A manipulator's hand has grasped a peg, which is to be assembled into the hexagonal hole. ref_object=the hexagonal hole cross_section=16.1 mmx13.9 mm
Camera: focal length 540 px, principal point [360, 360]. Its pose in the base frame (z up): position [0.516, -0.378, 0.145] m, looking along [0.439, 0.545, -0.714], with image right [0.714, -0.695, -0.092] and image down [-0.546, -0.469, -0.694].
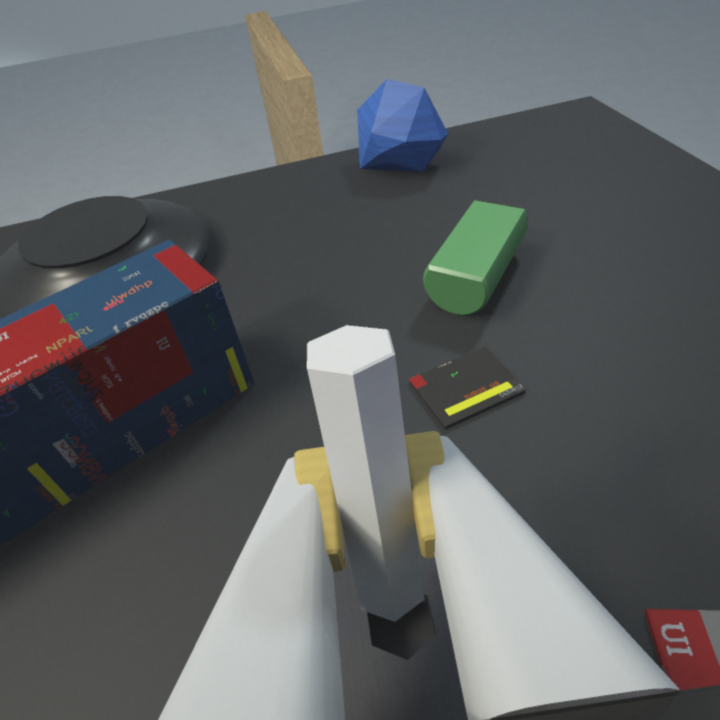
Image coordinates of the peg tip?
[390, 589]

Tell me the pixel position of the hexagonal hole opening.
[400, 619]

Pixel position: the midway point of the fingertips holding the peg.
[368, 451]

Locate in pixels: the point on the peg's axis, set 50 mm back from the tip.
[353, 373]

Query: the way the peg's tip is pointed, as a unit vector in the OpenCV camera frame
[0.14, 0.85, 0.52]

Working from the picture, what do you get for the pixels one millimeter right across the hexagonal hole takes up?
4.6

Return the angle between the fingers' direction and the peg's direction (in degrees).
105 degrees

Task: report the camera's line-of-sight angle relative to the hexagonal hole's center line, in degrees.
18 degrees

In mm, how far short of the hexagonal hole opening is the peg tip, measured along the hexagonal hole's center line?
18 mm

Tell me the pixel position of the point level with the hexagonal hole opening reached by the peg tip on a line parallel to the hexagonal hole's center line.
[394, 621]

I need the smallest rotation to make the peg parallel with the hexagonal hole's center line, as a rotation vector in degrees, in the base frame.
[12, -8, 0]

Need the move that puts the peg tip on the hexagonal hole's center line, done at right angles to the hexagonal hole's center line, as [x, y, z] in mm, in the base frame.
[1.1, -0.7, 0.0]

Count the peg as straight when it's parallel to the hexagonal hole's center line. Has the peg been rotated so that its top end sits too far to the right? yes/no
no

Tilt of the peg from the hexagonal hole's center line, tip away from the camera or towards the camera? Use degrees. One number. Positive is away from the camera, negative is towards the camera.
-15

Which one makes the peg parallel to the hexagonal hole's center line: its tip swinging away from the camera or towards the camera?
Away

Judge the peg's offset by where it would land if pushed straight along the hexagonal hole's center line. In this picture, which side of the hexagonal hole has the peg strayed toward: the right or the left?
It has strayed toward the left.

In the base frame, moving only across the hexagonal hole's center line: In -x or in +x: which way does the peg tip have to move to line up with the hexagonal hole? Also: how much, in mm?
+x, 1 mm

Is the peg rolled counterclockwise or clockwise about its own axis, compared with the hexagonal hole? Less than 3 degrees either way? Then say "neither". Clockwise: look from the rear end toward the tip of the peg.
neither

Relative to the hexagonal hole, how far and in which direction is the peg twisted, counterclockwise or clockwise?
It's twisted 2° clockwise.

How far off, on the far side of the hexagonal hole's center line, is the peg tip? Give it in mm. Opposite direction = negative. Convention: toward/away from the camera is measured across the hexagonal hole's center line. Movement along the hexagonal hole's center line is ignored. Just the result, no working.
0
